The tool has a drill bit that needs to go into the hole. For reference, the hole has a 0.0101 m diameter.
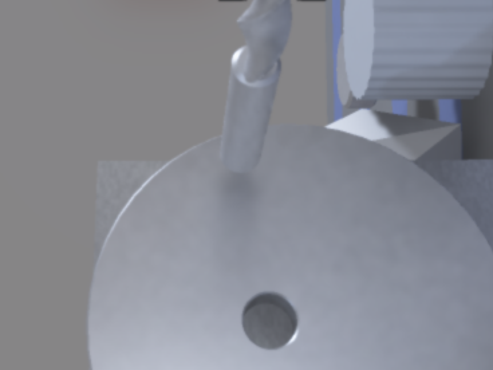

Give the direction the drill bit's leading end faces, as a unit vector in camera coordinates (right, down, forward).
[-0.01, 0.49, 0.87]

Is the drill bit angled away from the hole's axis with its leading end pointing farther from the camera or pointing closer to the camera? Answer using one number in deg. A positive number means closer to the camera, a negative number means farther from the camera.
-1

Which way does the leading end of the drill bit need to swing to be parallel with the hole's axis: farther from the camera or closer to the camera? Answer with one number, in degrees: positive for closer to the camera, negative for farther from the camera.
1

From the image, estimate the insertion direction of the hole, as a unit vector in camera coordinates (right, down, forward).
[-0.01, 0.51, 0.86]

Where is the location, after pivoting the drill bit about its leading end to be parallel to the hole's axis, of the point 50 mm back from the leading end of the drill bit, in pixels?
(264, 16)

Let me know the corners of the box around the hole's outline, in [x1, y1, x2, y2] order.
[243, 293, 297, 347]

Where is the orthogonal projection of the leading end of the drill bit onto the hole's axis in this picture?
(274, 311)

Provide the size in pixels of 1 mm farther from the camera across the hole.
5.4

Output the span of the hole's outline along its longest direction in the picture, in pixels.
56 px

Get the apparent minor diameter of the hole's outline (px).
52 px

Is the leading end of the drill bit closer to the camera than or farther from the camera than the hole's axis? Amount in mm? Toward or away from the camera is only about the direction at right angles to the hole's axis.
farther, 27.8 mm

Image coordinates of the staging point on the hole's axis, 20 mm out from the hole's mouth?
(282, 289)

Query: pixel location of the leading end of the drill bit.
(240, 155)

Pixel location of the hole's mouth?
(270, 320)

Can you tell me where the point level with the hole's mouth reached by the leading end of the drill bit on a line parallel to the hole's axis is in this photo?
(237, 168)

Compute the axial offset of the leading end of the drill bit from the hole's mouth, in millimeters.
6.4 mm
